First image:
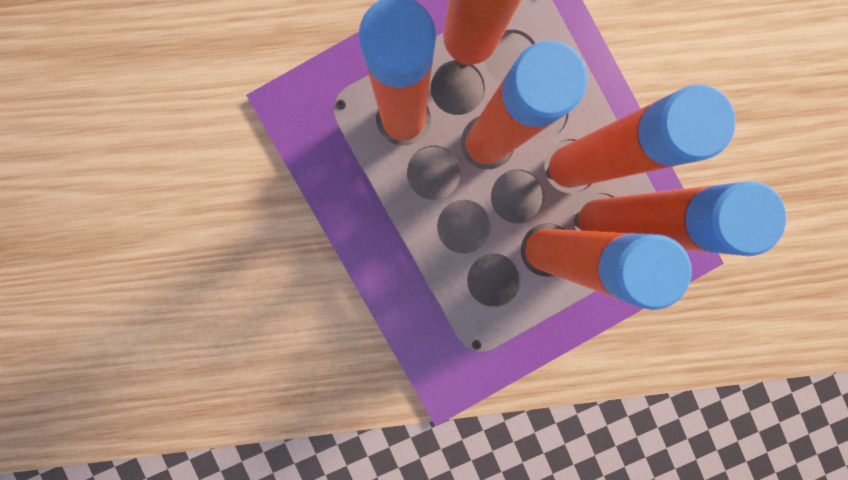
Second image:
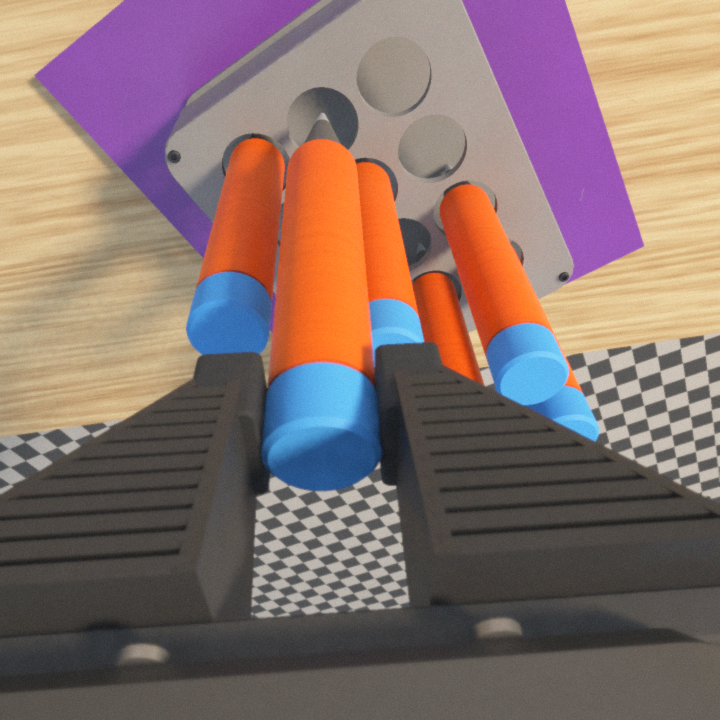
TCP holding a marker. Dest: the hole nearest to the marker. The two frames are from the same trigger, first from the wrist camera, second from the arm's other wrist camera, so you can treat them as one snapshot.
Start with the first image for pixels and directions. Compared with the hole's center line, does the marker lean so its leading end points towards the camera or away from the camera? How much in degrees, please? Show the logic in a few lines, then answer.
If it were straight, the marker would be seen about 19° from end-on
It's seen about 16° from end-on
Its back end leans 19 - 16 = 3° towards the camera, so its leading end points away from the camera
Answer: 3° away

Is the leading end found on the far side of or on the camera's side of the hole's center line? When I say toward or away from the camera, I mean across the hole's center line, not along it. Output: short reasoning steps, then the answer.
The first image: leading end at (460, 67), hole at (457, 87)
The second image: leading end at (322, 115), hole at (322, 125)
Let g be the gap along the axis, d the offset away from the first image's camera, and s the offset to the right in the first image
s ≈ -1.6 mm
In the first image it looks 7.6 mm out along the axis: 0.29 g + 0.96 d + 0.01 s = 7.6
In the second image it looks -2.6 mm out along the axis: 0.34 g - 0.91 d + 0.26 s = -2.6
Solving: g = 8.2 mm, d = 5.5 mm
Answer: far side
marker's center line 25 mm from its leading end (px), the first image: (466, 48)
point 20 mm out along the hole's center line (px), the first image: (462, 72)
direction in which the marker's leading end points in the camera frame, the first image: [-0.01, -0.08, 1.00]
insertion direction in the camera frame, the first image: [-0.02, -0.03, 1.00]
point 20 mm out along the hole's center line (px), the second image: (323, 149)
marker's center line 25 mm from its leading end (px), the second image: (322, 152)
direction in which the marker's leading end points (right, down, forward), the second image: [-0.05, -0.70, 0.71]
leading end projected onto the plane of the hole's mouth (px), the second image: (322, 106)
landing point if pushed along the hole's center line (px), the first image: (458, 73)
